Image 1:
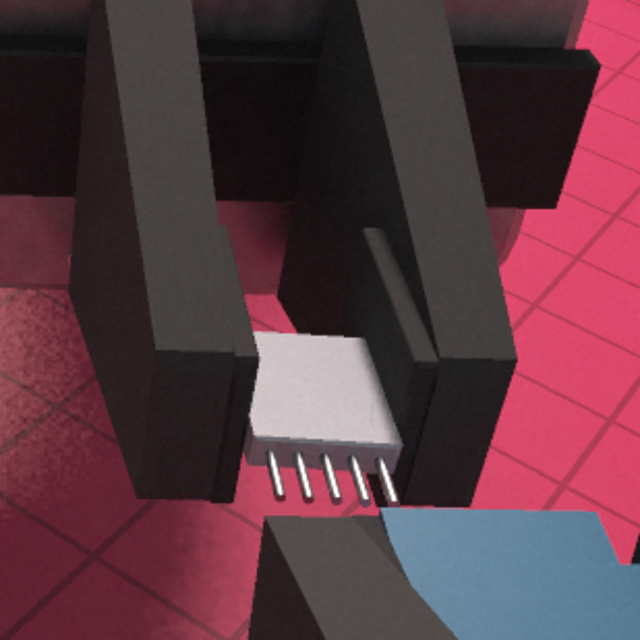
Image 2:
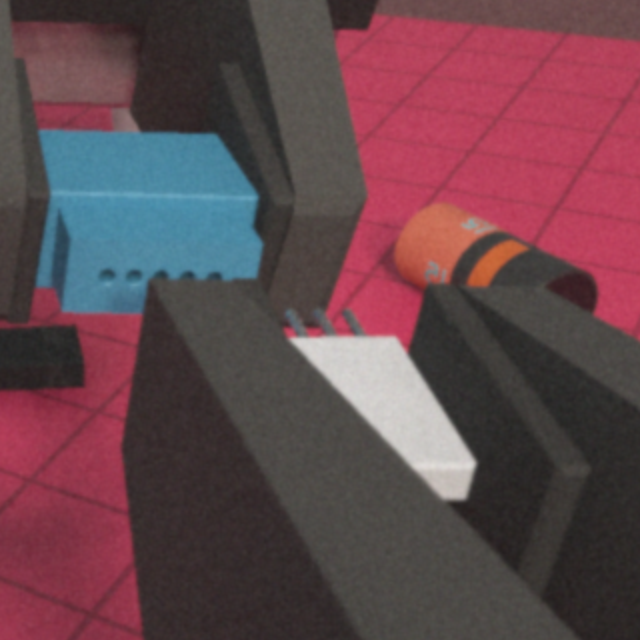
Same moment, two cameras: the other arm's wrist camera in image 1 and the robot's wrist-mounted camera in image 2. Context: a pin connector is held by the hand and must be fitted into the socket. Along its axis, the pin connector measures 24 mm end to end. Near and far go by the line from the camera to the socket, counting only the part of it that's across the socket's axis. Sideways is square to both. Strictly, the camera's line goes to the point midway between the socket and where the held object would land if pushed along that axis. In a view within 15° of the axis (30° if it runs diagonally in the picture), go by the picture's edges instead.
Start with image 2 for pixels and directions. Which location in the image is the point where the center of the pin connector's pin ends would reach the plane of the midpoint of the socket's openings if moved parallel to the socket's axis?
(273, 286)
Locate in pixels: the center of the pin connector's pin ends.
(290, 313)
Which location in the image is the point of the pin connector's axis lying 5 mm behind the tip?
(307, 344)
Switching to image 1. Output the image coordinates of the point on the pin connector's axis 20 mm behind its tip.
(300, 370)
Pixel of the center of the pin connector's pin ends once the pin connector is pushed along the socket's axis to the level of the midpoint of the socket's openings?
(348, 544)
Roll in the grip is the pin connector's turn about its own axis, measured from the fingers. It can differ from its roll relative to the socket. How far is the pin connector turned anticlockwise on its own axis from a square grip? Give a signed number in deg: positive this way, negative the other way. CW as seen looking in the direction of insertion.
3
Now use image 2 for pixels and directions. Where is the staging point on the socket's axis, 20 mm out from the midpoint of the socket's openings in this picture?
(214, 393)
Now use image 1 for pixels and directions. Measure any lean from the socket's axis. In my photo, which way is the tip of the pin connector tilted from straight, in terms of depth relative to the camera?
Toward the camera
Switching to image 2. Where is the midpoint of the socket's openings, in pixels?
(160, 278)
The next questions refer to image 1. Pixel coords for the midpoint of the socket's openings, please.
(476, 542)
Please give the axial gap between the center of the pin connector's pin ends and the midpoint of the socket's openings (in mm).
5 mm
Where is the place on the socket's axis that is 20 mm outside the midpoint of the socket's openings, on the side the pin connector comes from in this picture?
(423, 393)
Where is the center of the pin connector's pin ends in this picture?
(337, 501)
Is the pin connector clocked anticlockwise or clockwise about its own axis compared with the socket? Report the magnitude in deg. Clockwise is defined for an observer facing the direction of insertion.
Anticlockwise, 3 degrees
